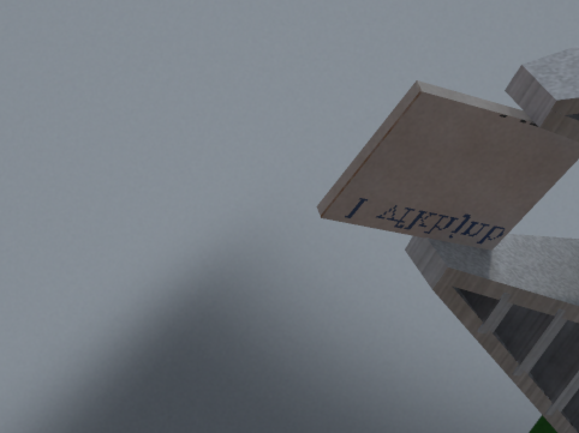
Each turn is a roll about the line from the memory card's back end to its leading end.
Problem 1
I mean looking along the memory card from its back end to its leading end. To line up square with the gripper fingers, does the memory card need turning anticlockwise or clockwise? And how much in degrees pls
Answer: 11 deg clockwise
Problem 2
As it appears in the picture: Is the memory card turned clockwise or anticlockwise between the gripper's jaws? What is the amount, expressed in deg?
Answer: 11 deg clockwise
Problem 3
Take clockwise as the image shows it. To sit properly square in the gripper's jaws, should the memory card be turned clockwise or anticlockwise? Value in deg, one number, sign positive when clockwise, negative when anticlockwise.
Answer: -11
